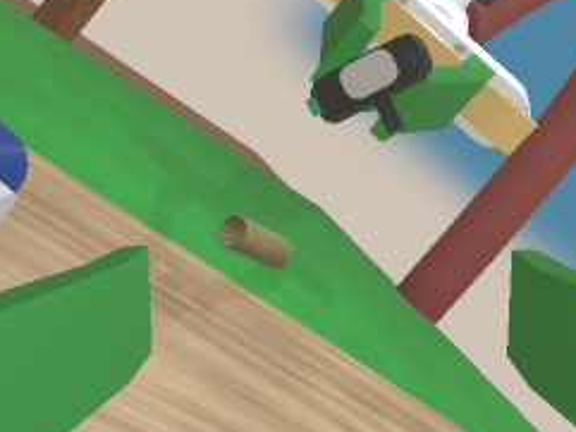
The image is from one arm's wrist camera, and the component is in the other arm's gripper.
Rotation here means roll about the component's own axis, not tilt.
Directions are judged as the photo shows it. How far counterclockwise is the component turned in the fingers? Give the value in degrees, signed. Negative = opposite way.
-22

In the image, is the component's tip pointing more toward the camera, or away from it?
toward
